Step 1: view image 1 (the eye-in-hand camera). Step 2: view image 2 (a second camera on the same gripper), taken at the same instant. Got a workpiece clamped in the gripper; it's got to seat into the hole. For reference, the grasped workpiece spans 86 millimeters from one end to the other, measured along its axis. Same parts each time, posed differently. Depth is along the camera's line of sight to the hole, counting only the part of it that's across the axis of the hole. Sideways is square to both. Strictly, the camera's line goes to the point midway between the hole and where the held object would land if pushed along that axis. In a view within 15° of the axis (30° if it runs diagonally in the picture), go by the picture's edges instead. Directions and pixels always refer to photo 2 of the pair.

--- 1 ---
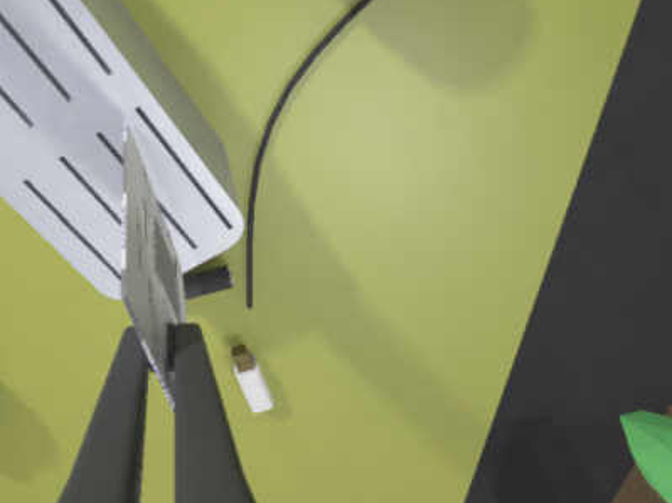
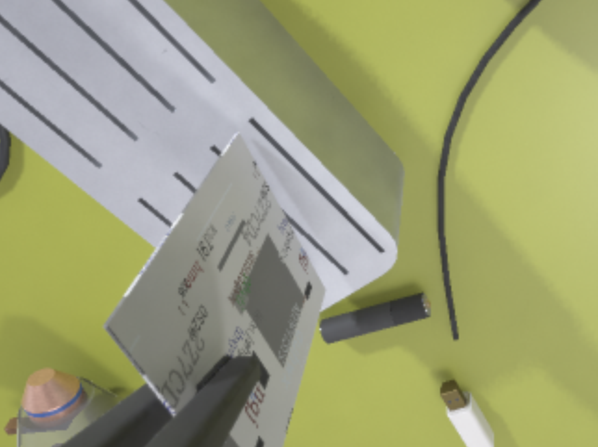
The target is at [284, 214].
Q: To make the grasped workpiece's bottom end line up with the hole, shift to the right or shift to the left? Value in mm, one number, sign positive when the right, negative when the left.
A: -0.1
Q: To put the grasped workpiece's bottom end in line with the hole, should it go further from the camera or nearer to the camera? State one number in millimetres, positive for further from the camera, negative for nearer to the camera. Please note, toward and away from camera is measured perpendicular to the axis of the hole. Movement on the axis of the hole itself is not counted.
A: +2.5
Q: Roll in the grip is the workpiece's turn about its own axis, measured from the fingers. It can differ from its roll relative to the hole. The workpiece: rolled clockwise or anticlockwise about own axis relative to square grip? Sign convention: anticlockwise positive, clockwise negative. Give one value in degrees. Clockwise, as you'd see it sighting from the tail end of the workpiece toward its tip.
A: +15
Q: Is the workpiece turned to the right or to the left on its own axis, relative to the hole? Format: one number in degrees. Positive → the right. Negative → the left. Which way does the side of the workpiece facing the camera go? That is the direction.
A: +17
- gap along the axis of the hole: 4.3 mm

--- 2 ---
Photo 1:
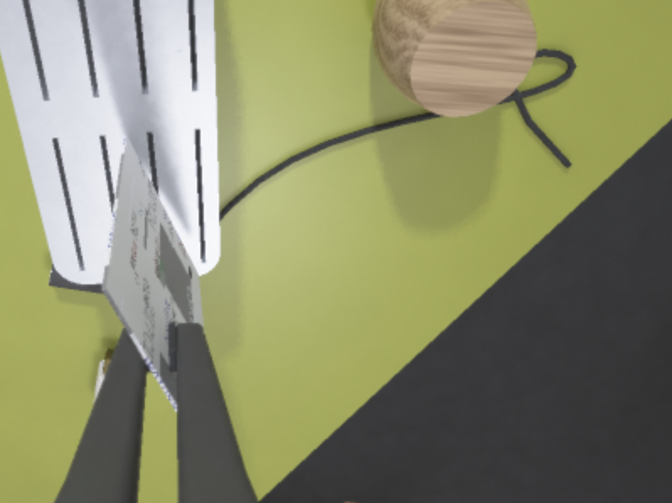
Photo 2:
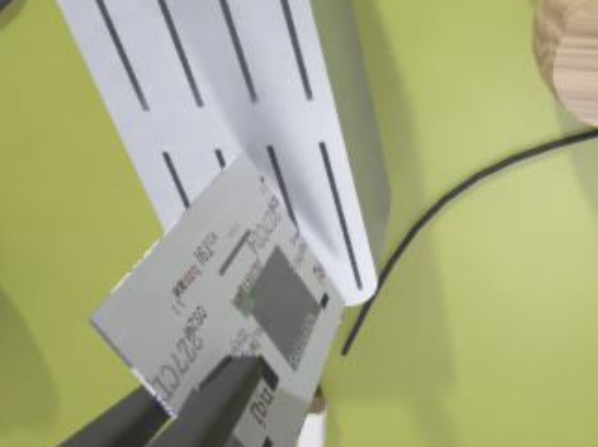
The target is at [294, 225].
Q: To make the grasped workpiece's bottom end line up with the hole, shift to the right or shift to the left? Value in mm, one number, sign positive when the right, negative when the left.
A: -0.8
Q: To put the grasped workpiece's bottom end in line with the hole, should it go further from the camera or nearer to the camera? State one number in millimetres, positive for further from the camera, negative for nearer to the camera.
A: +3.1
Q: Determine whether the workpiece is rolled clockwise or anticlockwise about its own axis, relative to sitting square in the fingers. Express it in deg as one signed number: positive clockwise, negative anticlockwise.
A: -22
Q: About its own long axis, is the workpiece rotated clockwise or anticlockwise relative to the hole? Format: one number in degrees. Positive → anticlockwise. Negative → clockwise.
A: +21
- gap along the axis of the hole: 5.3 mm

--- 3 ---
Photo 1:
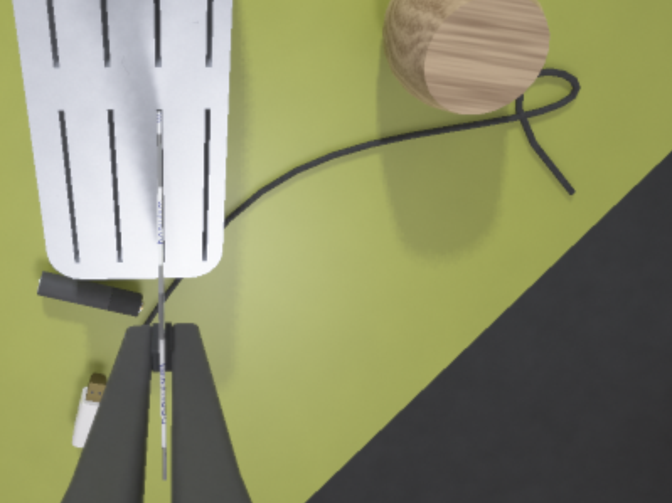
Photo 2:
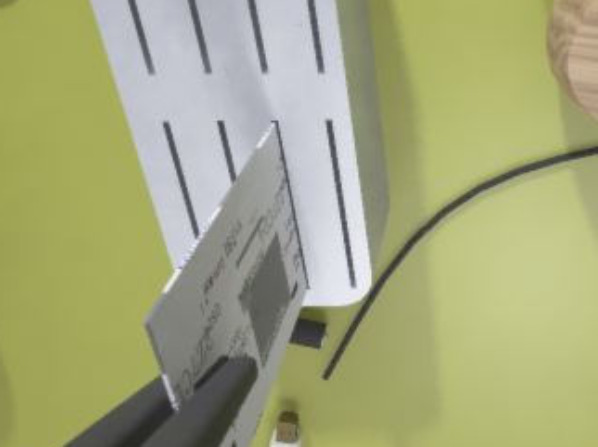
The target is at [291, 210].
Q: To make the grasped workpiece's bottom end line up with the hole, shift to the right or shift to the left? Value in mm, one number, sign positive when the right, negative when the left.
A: 0.0
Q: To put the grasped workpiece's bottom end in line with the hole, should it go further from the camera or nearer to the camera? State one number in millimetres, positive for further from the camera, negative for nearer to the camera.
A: -0.1
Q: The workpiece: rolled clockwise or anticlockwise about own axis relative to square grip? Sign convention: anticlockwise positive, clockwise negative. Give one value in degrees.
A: -2
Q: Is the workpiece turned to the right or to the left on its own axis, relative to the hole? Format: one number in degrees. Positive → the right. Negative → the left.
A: 0
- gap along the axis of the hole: 1.0 mm

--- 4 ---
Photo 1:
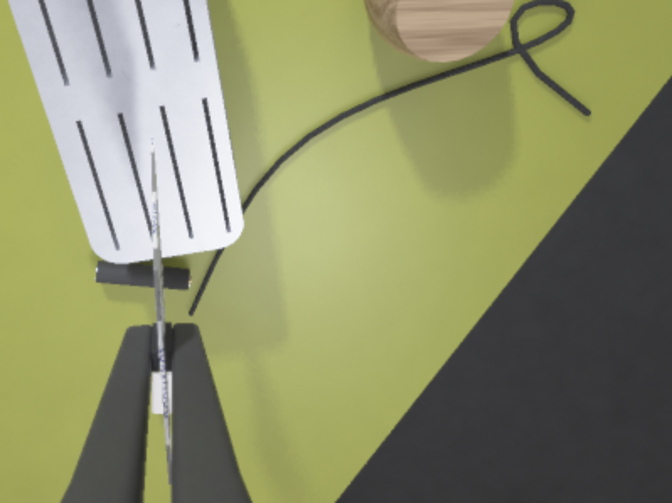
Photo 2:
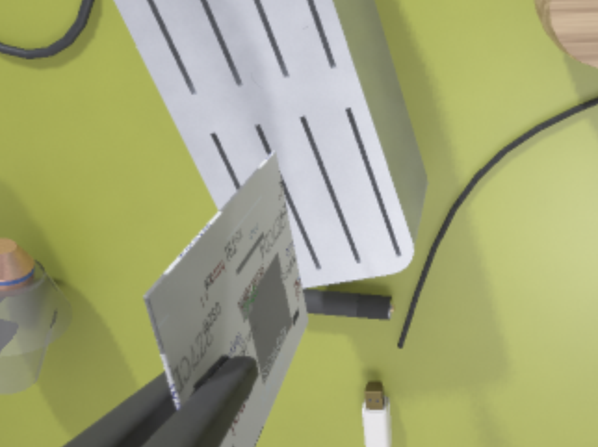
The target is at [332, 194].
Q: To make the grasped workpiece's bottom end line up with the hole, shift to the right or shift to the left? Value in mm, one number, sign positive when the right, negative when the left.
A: +5.6
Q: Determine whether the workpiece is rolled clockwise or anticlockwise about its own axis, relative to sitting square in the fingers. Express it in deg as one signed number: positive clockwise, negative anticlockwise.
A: 0
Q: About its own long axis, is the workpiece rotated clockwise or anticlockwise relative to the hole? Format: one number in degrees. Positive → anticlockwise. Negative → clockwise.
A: -9
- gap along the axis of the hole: 27.0 mm

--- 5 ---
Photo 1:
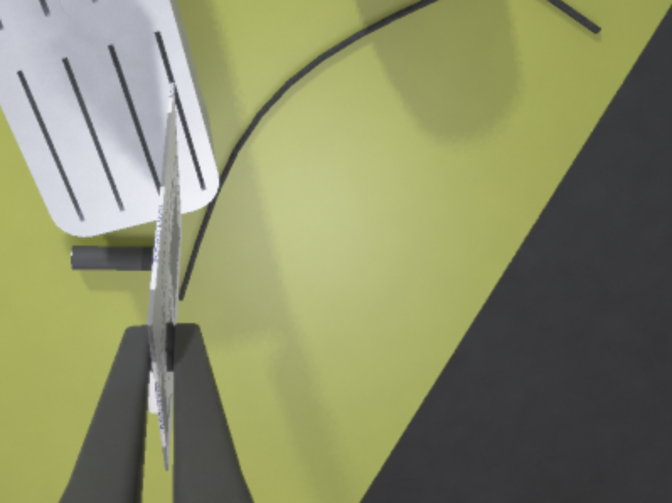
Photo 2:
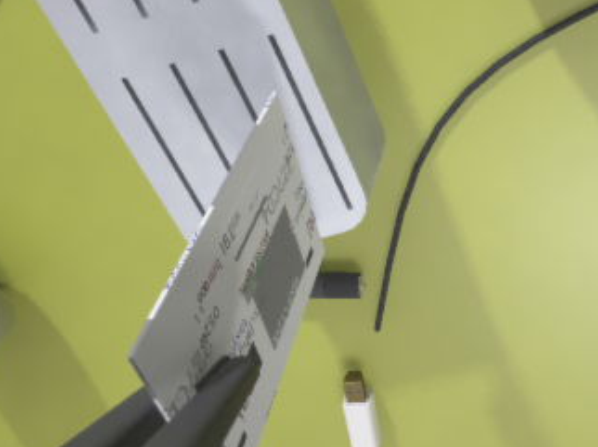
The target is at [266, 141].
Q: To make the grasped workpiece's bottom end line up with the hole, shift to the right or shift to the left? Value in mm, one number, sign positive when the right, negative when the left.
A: -12.8
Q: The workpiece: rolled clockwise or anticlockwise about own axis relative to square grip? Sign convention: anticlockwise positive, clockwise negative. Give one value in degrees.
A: 0
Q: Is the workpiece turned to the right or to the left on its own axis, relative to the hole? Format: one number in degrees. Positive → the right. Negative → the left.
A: +13
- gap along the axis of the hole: 12.9 mm

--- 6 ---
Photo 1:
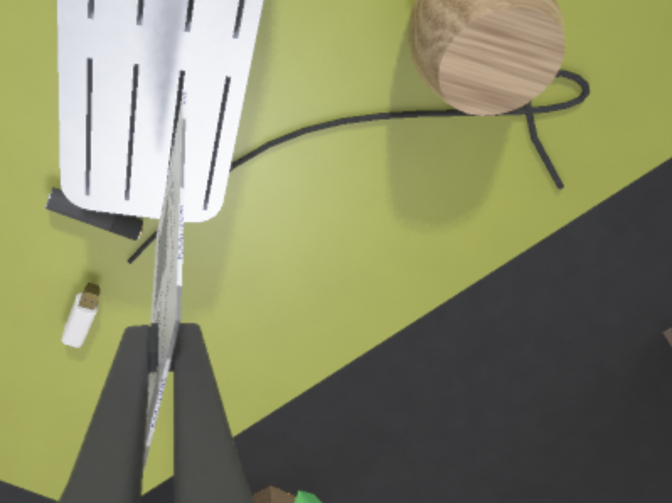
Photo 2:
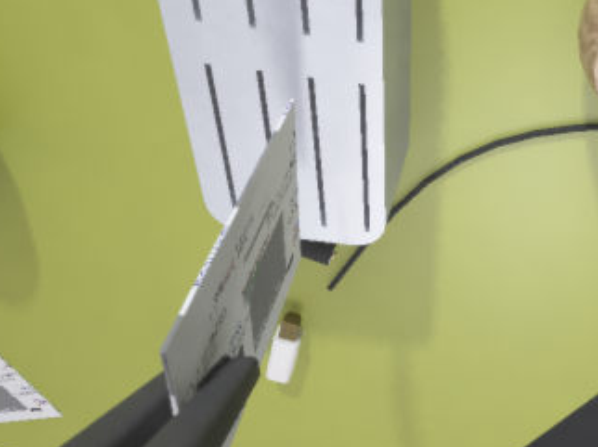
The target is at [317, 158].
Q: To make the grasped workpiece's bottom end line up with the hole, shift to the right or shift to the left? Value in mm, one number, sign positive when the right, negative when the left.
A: +2.3
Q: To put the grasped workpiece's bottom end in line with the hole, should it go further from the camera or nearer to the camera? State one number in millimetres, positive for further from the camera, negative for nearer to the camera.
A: +5.2
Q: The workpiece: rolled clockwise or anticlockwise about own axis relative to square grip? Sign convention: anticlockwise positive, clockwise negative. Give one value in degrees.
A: -11
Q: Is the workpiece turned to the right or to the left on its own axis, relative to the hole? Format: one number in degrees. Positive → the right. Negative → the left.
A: +3
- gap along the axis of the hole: 21.3 mm
